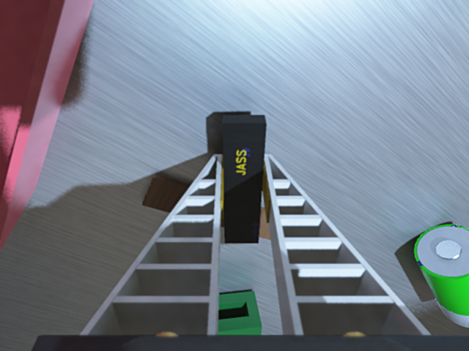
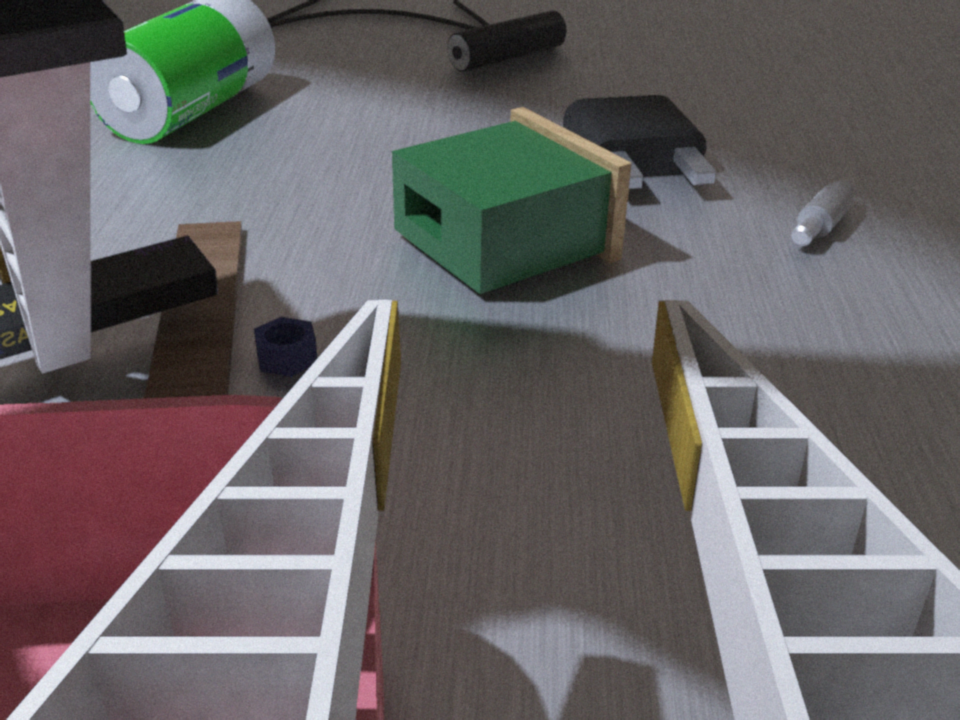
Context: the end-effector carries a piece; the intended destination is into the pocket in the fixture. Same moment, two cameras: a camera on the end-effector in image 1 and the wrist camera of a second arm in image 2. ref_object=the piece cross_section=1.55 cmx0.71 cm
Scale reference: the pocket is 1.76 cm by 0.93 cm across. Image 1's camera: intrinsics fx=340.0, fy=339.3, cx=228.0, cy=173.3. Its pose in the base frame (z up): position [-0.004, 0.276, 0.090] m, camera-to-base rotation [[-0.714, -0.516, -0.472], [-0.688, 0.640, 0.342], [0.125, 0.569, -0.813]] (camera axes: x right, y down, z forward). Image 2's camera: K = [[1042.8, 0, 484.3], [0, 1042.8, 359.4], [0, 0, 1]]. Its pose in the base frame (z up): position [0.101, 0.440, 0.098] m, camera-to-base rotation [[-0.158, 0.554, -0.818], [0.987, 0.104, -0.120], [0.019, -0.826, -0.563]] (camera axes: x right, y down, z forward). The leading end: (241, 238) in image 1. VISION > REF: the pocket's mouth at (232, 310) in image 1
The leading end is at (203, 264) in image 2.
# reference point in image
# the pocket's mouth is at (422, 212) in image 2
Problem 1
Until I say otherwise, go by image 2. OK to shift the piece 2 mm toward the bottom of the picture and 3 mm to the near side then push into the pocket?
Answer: No. Twist the piece 7° counterclockwise, as seen from its rear end. Then make that move, and slide it straight in.
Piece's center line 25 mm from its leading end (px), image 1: (242, 196)
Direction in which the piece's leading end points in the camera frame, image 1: [0.00, 0.82, 0.57]
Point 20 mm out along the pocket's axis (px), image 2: (353, 232)
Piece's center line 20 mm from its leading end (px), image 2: (118, 288)
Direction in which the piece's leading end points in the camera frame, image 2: [0.82, -0.31, 0.48]
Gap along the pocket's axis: 57 mm
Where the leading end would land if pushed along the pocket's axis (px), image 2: (414, 205)
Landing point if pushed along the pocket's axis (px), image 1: (239, 310)
